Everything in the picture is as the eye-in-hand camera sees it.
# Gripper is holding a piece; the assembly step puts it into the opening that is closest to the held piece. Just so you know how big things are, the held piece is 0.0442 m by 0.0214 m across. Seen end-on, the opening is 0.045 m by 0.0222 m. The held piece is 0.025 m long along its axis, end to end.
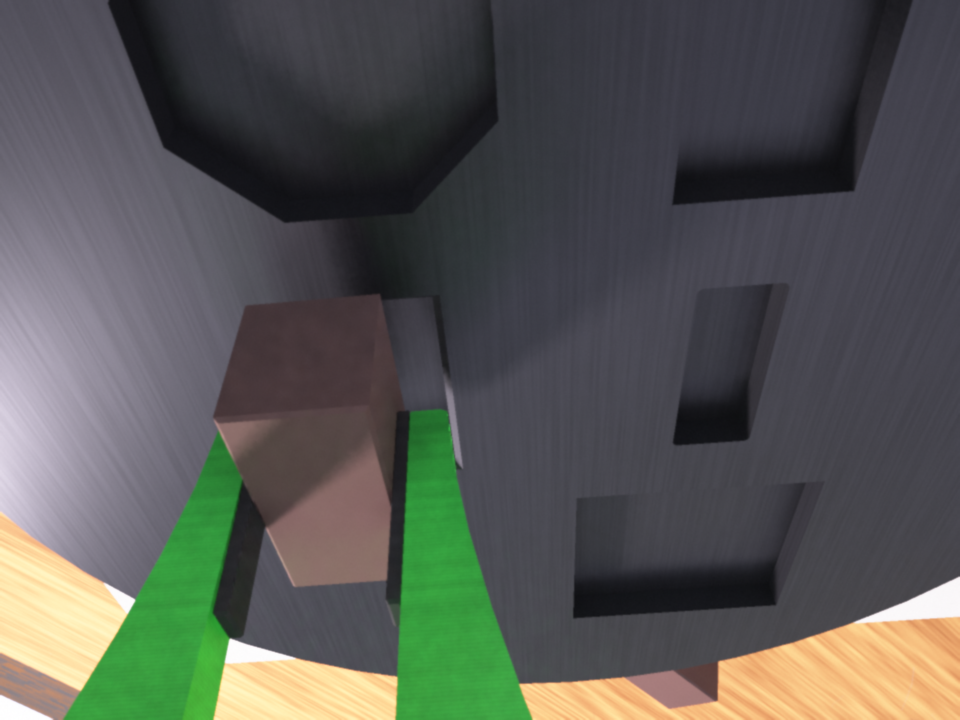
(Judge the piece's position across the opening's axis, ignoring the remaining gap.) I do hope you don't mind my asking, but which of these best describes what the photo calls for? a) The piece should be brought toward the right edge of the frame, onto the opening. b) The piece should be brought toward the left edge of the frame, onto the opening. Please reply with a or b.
a
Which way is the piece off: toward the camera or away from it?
Toward the camera, 7.4 mm.
